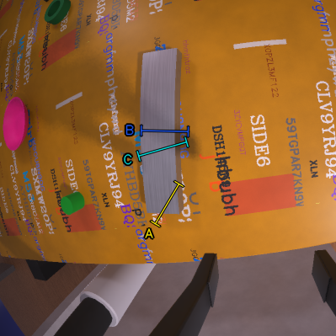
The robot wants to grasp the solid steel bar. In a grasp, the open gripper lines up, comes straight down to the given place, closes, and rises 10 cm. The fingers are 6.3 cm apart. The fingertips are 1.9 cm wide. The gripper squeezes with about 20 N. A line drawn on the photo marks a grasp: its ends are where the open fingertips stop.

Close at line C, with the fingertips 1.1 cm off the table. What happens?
It swings in the fingers, since they grip too far from its center of mass.
